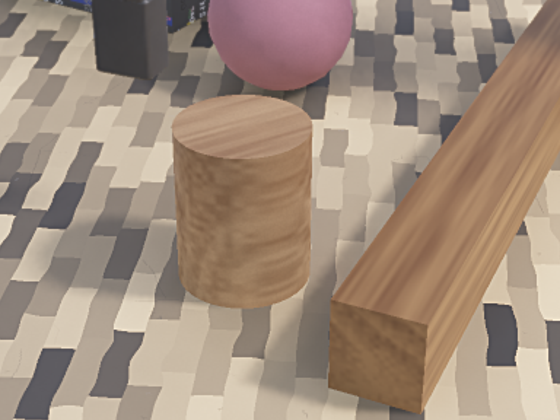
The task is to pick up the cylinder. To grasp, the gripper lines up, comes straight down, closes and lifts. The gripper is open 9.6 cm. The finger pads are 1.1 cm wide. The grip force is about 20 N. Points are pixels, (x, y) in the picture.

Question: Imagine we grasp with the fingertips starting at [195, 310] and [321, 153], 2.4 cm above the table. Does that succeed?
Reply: Yes.
